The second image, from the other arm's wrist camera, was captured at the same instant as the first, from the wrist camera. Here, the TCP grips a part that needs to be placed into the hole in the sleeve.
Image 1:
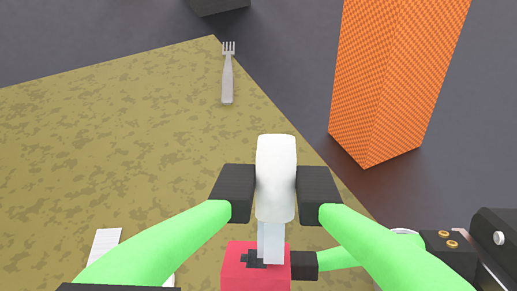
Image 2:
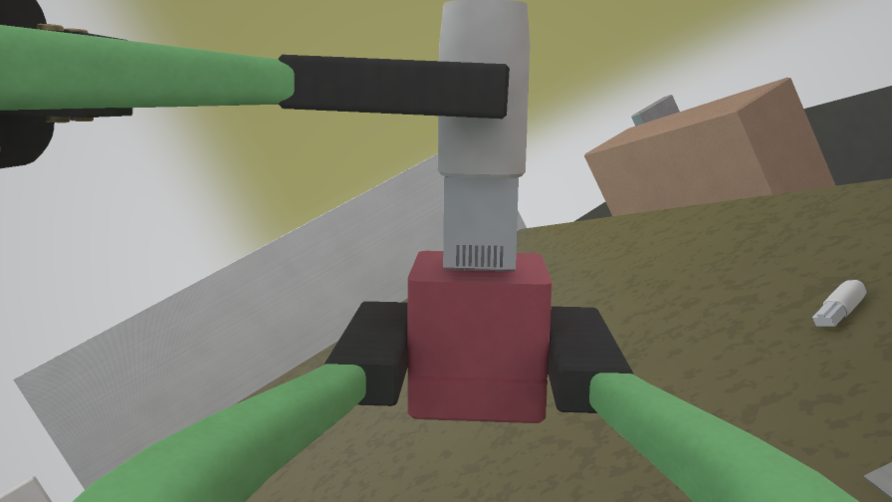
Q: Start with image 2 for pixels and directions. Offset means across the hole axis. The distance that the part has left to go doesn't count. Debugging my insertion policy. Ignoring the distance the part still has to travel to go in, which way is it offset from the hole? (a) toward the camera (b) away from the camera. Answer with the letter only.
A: a
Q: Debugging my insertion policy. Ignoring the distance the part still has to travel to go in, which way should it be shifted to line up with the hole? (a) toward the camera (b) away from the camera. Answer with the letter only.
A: b
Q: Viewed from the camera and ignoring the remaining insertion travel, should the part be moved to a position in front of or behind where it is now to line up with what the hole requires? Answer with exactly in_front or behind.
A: behind
